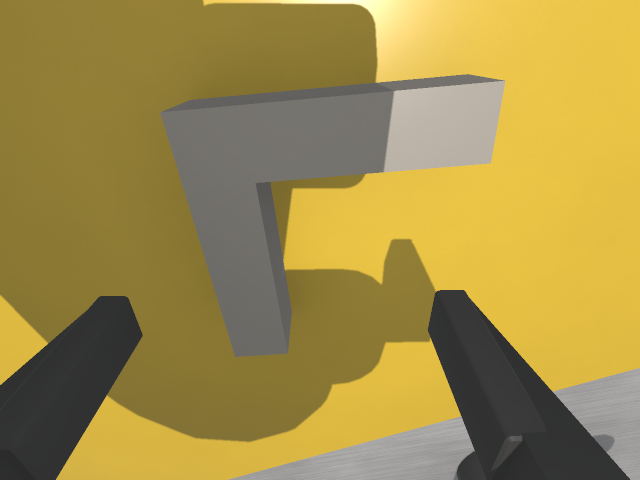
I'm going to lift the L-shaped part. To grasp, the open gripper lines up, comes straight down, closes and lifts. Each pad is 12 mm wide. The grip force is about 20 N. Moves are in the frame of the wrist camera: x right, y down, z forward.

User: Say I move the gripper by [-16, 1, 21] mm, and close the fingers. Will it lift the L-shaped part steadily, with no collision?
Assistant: No
